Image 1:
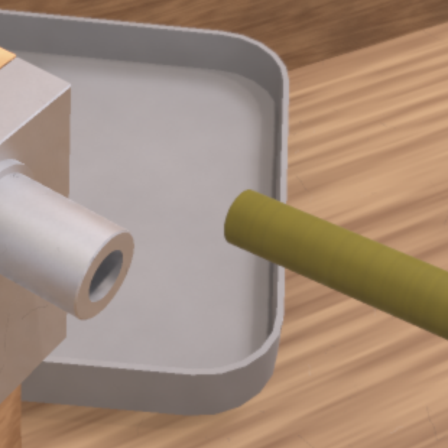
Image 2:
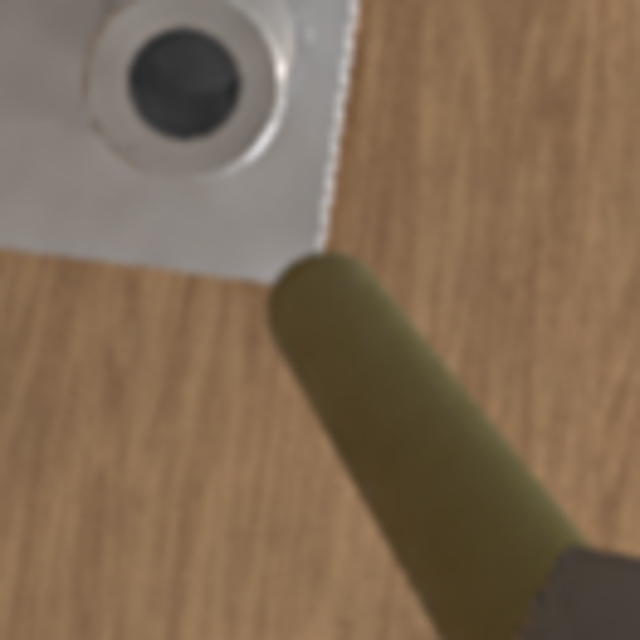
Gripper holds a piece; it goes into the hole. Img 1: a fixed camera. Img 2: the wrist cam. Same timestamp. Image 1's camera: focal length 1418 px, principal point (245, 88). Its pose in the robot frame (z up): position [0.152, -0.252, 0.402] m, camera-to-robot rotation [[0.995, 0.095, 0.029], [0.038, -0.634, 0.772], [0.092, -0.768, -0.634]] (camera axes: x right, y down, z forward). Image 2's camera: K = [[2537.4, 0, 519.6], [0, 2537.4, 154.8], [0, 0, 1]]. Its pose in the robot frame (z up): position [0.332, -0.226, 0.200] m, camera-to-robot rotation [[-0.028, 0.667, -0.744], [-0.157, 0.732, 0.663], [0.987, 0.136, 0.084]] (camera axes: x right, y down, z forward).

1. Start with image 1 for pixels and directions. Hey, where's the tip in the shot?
(241, 216)
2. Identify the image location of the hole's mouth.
(106, 275)
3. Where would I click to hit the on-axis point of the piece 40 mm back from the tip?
(415, 291)
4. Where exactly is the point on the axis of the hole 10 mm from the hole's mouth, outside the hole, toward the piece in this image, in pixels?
(146, 298)
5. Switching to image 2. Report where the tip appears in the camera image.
(325, 309)
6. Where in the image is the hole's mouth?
(183, 84)
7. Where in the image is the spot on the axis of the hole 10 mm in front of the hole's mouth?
(176, 103)
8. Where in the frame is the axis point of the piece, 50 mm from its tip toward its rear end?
(422, 455)
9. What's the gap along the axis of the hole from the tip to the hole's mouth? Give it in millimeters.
20.9 mm
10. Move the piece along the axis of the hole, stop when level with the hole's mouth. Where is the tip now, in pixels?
(329, 255)
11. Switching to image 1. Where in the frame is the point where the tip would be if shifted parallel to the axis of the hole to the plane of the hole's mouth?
(154, 172)
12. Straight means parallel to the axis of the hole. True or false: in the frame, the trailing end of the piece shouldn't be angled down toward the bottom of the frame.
False
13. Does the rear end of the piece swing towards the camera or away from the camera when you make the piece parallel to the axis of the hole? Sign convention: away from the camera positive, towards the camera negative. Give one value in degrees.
10
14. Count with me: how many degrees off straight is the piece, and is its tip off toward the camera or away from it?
10 degrees, away from the camera.
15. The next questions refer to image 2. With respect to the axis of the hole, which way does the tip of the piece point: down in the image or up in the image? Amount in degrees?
down, 2 deg
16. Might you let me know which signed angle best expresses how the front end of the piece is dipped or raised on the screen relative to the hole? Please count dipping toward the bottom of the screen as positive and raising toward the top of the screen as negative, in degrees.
+2°
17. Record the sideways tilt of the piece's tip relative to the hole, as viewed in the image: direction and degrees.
Left, 10°
